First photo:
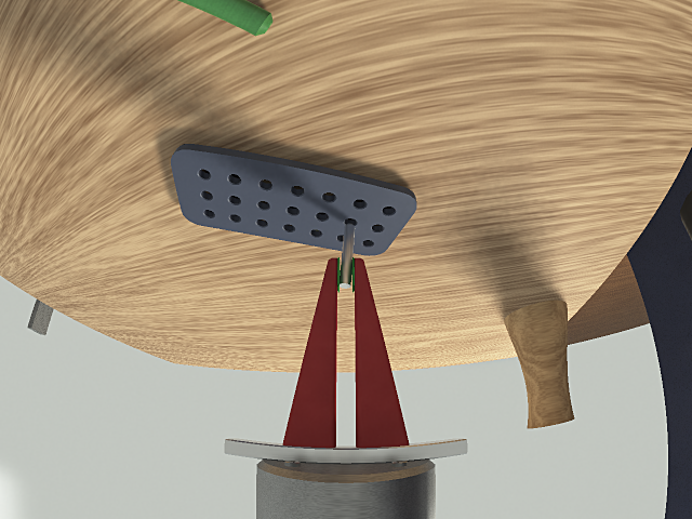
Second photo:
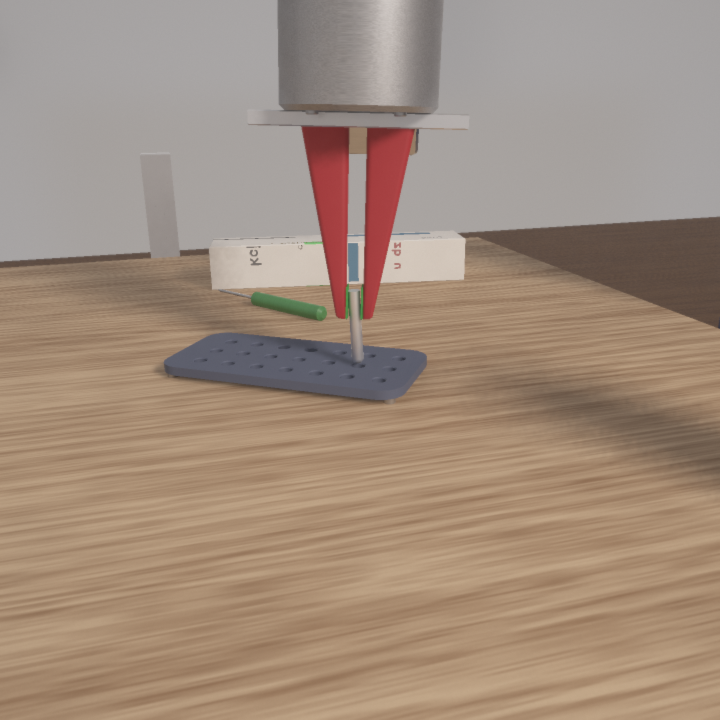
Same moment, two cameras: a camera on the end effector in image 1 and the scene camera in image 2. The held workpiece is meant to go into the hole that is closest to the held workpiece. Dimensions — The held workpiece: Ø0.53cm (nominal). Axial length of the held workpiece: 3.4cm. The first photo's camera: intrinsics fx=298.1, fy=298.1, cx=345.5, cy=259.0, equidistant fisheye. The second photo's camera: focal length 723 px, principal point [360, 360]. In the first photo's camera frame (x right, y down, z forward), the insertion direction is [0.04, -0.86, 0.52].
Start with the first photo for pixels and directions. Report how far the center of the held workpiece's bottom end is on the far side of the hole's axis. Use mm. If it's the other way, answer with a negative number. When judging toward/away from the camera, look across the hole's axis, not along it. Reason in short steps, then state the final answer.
The first photo: tip at [349, 224], hole at [350, 222]
The second photo: tip at [357, 363], hole at [358, 365]
Let g be the gap along the axis, d the offset away from the first photo's camera, and s the offset to the right in the first photo
s ≈ -0.2 mm
In the first photo it looks 0.7 mm out along the axis: 0.79 g + 0.62 d = 0.7
In the second photo it looks 1.1 mm out along the axis: 0.94 g - 0.33 d - 0.03 s = 1.1
Solving: g = 1.1 mm, d = -0.2 mm
Answer: -0.2
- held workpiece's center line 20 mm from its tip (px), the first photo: [347, 259]
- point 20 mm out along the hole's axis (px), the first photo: [349, 257]
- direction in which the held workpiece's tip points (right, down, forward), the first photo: [0.07, -0.86, 0.50]
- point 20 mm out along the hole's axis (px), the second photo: [357, 322]
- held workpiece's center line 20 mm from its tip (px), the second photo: [355, 320]
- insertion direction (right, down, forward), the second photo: [0.01, 0.94, 0.33]
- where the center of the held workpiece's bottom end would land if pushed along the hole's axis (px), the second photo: [358, 365]
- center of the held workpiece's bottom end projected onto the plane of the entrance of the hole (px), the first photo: [350, 222]
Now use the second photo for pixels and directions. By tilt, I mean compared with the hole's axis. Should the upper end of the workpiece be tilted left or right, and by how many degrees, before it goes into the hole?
Right, 2 degrees
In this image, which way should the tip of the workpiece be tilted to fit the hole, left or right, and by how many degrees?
Left, 2 degrees
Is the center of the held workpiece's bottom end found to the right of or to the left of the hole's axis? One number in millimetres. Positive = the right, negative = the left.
-0.2
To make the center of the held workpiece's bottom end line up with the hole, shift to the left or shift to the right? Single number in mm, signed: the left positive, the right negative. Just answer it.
-0.2
